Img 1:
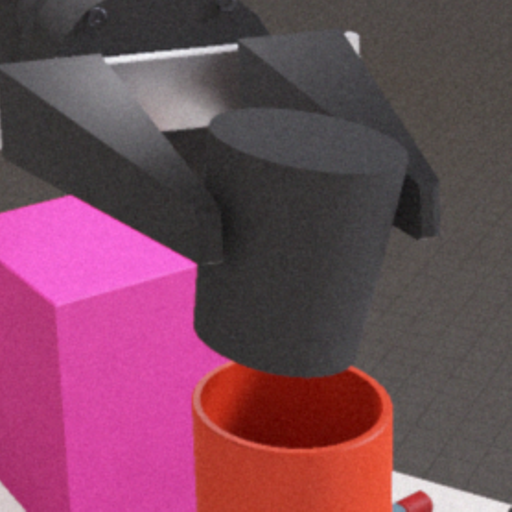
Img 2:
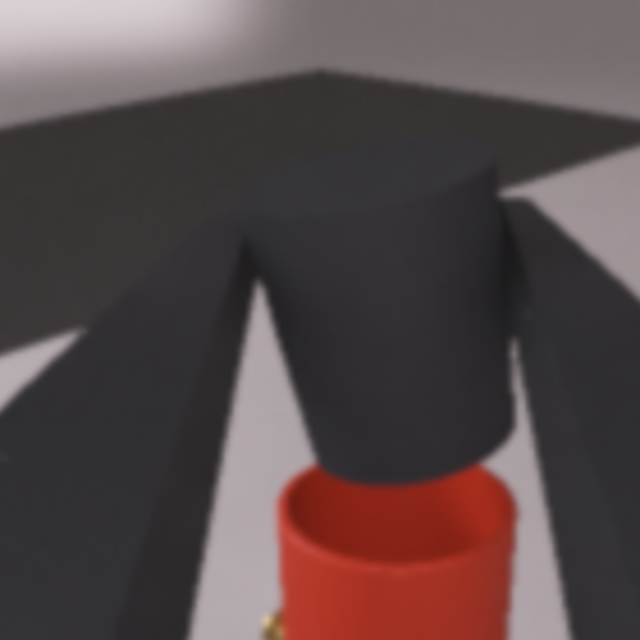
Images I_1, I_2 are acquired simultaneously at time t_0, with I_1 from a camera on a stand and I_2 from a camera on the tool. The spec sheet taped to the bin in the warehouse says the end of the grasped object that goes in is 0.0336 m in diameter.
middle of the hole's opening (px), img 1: (289, 399)
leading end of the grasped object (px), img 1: (273, 337)
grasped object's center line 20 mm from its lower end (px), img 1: (290, 239)
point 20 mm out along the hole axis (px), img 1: (287, 304)
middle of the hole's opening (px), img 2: (397, 502)
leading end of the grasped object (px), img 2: (414, 433)
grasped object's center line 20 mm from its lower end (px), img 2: (390, 308)
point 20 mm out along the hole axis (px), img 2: (398, 385)
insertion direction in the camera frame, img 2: [0.00, 0.95, 0.31]
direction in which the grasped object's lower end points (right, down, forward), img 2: [0.18, 0.94, 0.30]
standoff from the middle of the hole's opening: 13 mm
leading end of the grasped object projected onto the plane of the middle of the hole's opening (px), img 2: (412, 507)
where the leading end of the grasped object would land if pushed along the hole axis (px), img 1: (275, 397)
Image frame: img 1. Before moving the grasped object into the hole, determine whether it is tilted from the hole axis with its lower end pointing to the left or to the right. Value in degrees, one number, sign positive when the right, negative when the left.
-10
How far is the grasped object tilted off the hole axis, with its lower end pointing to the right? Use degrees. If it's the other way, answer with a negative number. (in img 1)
-10
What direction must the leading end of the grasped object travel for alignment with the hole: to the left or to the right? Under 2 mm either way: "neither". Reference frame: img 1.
right
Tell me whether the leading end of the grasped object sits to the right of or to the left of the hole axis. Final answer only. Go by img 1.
left
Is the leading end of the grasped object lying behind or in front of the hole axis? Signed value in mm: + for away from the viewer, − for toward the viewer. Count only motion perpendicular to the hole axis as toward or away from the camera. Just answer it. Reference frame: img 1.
1
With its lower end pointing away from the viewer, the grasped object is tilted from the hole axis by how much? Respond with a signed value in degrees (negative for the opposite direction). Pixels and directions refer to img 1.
-3
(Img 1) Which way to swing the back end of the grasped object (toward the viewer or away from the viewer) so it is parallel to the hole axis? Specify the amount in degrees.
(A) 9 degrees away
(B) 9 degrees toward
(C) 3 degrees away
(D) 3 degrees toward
D
